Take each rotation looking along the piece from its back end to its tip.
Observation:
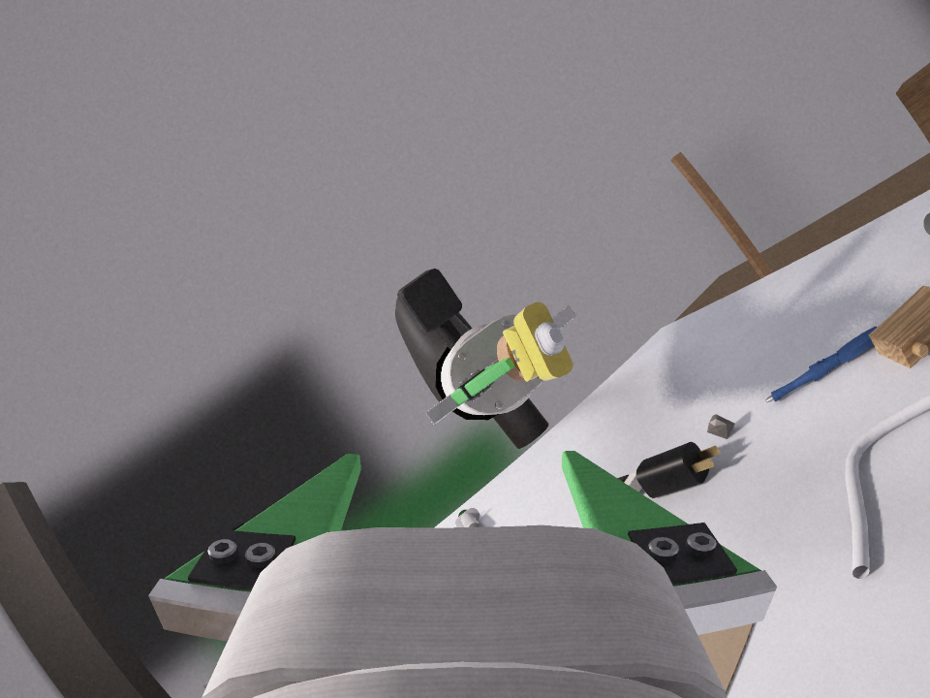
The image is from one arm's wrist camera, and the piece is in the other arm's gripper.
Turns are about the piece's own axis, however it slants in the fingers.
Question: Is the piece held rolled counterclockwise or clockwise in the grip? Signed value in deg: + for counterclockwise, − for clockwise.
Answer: +11.9
